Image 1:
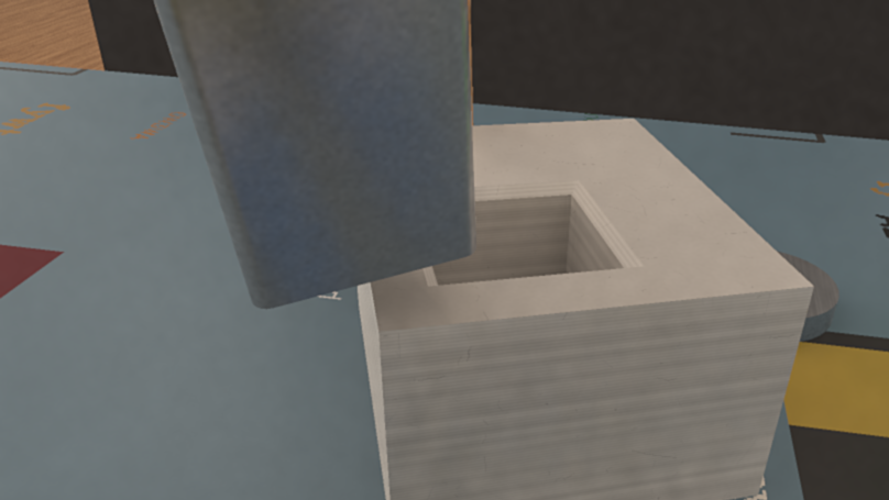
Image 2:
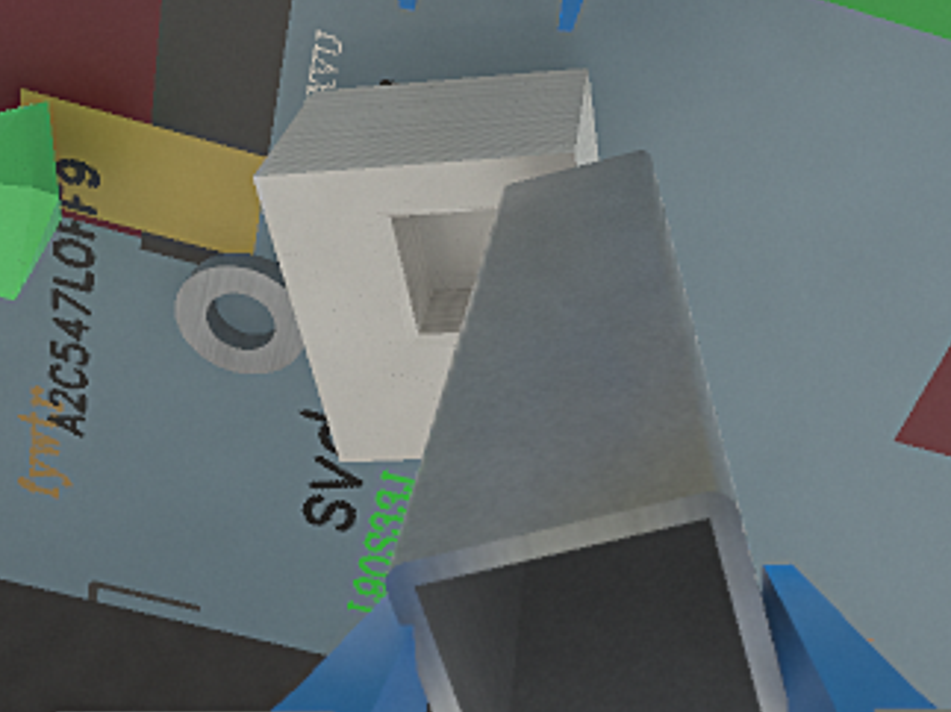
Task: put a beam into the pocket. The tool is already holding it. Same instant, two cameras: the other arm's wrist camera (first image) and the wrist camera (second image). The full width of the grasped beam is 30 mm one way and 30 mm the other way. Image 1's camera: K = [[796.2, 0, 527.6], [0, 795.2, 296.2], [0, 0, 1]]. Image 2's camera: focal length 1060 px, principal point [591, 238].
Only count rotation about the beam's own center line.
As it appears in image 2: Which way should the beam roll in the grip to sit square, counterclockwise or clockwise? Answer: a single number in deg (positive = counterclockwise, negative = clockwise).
-14

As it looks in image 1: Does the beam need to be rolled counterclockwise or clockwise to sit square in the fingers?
clockwise

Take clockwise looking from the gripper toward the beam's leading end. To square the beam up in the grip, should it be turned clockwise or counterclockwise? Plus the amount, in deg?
clockwise, 14 deg

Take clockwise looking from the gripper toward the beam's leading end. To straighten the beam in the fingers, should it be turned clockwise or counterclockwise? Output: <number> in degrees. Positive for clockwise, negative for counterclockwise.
14

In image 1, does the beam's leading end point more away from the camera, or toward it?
away
